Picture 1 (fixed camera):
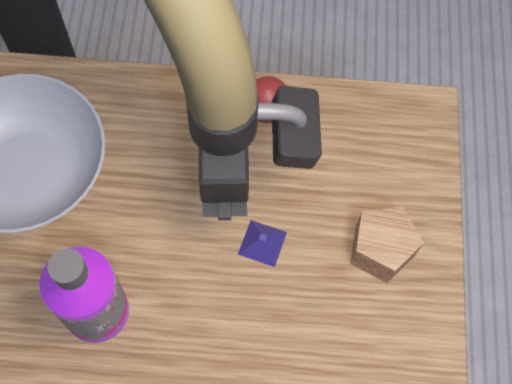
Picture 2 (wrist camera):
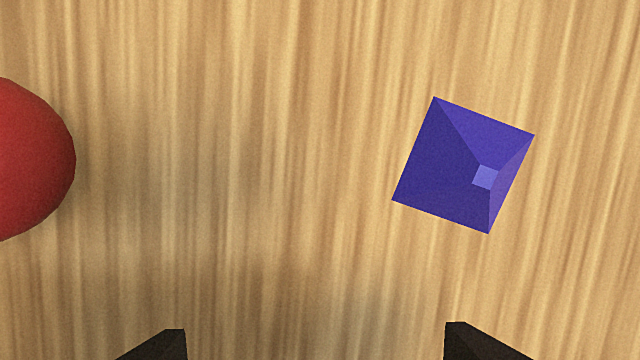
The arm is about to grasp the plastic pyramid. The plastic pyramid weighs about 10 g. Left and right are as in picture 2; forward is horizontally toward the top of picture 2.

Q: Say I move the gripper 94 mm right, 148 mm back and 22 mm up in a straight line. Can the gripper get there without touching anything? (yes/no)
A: no
